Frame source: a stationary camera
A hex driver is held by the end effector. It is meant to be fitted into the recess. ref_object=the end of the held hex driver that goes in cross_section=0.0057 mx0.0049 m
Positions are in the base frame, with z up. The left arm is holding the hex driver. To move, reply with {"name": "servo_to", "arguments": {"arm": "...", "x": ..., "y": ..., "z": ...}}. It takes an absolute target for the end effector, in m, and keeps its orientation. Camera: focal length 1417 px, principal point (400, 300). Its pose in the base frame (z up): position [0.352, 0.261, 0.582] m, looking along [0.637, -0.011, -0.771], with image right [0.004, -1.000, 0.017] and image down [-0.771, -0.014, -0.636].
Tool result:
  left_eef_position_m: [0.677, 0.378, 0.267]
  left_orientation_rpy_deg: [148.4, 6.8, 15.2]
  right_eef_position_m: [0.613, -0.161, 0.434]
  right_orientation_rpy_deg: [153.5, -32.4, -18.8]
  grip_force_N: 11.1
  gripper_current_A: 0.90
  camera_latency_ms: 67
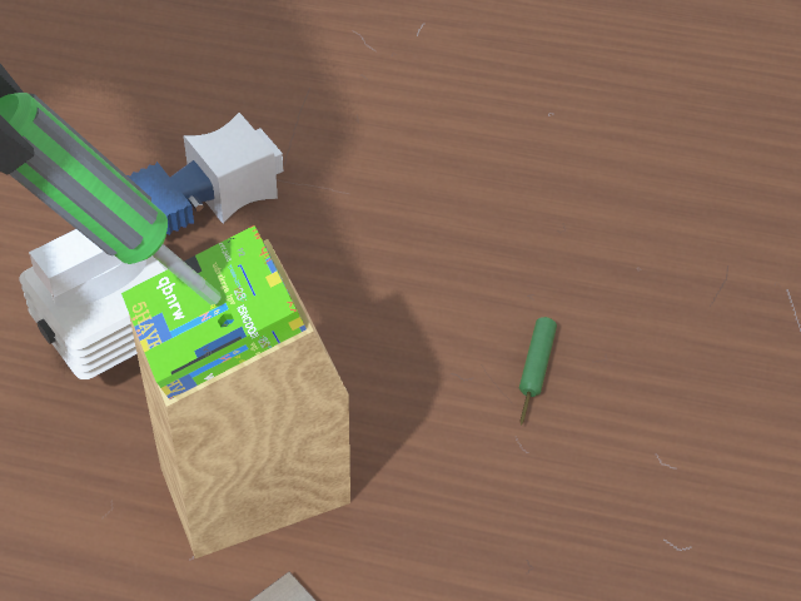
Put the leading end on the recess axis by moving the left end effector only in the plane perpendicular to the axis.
{"name": "servo_to", "arguments": {"arm": "left", "x": 0.670, "y": 0.375, "z": 0.267}}

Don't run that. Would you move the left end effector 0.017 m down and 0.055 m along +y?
{"name": "servo_to", "arguments": {"arm": "left", "x": 0.677, "y": 0.433, "z": 0.250}}
